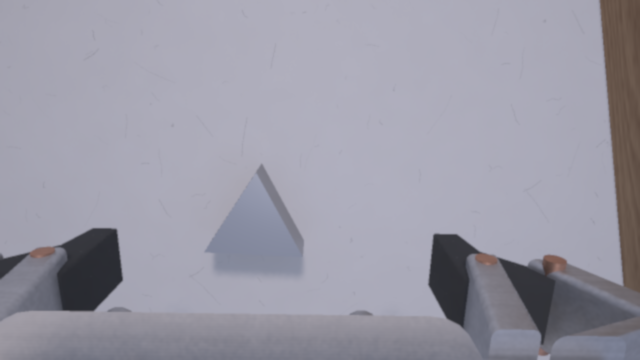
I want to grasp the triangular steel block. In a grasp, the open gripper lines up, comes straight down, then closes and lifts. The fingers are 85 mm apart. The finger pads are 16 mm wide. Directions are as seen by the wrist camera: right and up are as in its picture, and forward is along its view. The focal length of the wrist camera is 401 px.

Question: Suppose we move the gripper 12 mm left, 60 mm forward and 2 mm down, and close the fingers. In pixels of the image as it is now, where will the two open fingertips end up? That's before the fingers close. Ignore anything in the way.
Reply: [161, 234] and [362, 237]

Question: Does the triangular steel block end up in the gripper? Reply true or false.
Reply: true
